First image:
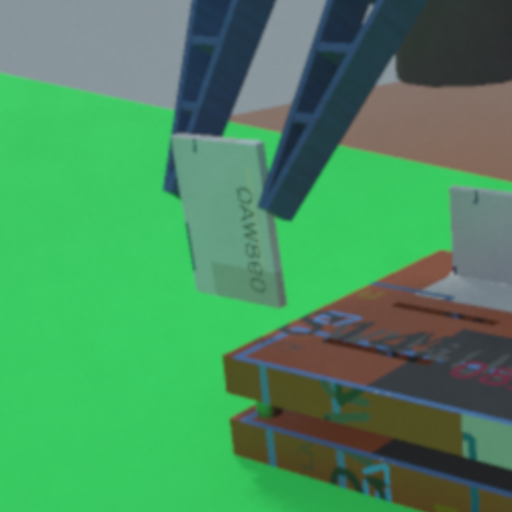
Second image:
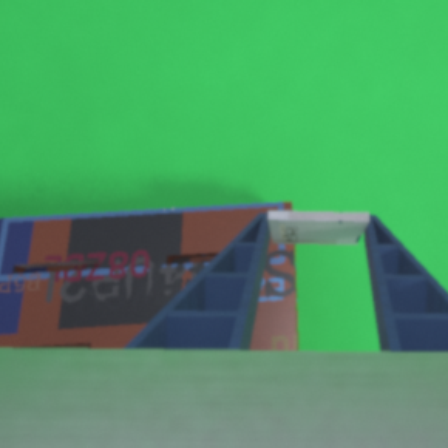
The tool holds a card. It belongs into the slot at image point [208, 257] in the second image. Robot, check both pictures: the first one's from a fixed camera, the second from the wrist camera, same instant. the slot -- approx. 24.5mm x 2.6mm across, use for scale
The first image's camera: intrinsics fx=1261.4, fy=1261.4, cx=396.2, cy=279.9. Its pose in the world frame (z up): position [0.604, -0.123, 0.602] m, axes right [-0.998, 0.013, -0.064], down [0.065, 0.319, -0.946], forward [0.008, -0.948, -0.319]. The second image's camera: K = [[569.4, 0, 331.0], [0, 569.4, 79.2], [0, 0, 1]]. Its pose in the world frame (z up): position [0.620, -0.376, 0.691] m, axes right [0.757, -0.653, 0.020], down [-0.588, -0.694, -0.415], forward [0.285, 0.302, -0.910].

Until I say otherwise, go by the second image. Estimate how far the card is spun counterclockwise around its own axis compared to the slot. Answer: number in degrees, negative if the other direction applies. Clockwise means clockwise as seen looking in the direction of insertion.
-4.2
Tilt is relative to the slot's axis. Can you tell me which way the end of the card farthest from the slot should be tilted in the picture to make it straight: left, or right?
Left
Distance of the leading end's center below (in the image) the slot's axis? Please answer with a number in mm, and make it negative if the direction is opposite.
-4
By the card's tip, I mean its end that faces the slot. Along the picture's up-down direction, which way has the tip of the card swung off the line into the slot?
Downward
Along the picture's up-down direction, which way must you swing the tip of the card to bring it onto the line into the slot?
Upward
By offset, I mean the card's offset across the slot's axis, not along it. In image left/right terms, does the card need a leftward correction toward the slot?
Yes
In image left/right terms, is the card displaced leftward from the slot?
No
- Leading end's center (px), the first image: [240, 298]
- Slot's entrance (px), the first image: [376, 351]
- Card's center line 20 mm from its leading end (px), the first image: [225, 200]
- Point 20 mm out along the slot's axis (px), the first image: [369, 247]
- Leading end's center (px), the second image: [315, 240]
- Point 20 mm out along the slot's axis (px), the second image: [195, 247]
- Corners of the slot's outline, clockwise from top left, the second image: [166, 255], [250, 250], [250, 259], [166, 264]
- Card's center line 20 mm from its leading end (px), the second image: [317, 226]
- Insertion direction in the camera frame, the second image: [-0.02, 0.41, 0.91]
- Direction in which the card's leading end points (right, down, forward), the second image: [-0.05, 0.44, 0.90]
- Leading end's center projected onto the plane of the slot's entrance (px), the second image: [315, 243]
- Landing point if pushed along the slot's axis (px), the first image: [244, 326]
